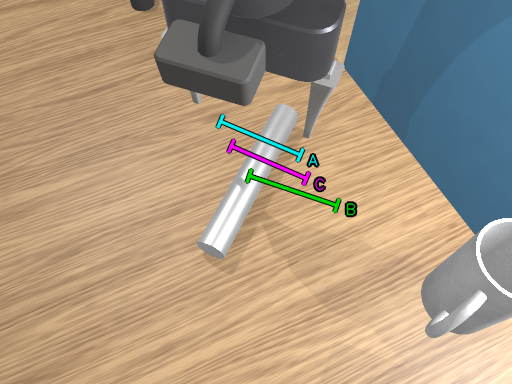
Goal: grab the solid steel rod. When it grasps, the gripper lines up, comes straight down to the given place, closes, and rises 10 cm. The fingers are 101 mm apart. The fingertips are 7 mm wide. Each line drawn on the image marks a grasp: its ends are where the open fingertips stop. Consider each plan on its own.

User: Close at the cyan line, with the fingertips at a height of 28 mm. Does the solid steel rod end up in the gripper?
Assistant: No

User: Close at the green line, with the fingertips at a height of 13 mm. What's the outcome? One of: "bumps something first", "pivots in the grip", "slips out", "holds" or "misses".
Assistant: bumps something first
